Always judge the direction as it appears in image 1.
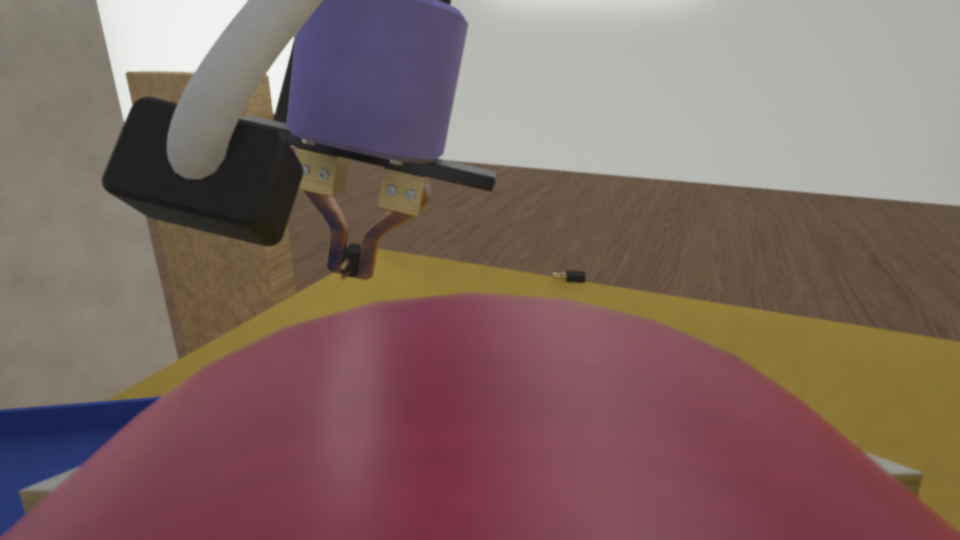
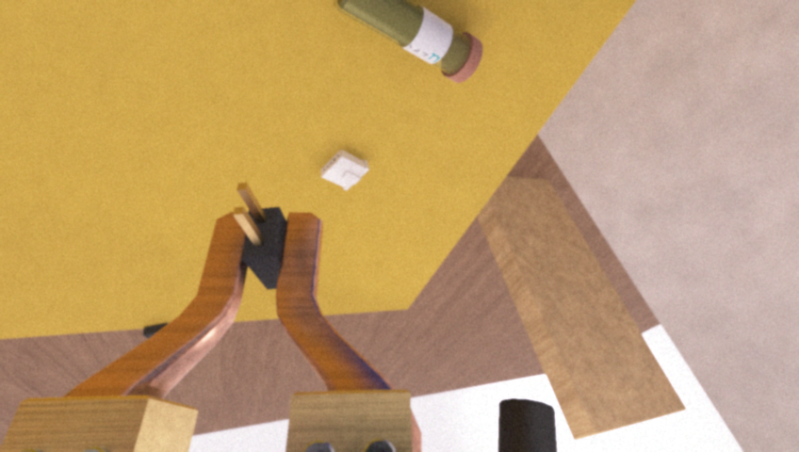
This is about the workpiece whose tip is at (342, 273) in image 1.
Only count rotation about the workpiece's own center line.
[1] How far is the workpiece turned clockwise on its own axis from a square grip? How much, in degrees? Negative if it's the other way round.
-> -5
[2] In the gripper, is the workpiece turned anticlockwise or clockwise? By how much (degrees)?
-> anticlockwise, 5°
